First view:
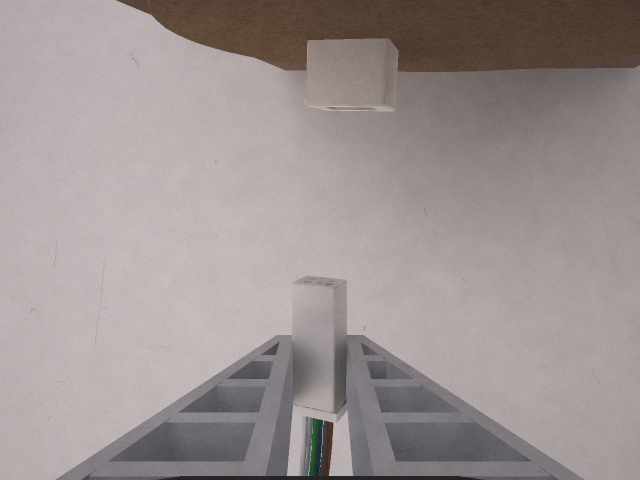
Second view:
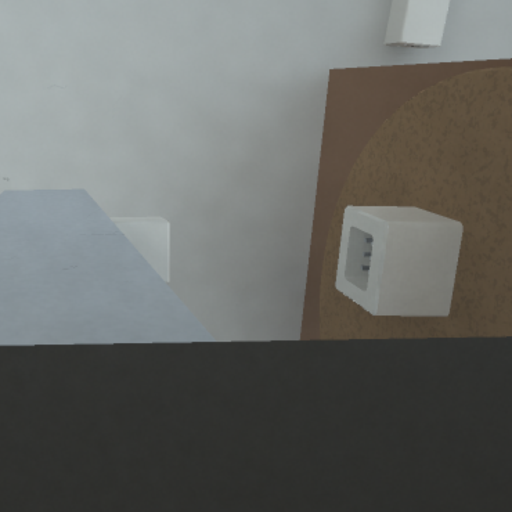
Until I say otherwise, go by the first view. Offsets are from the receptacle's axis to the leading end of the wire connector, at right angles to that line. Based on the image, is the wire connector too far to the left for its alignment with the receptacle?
Yes
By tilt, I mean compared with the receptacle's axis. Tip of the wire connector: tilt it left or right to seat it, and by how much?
Right by 2°
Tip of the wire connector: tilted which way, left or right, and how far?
2° to the left
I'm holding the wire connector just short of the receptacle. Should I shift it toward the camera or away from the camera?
I should shift it away from the camera.
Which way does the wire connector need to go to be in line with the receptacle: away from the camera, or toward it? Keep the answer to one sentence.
It needs to go away from the camera.
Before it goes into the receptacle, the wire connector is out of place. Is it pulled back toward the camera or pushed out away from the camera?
Pulled back
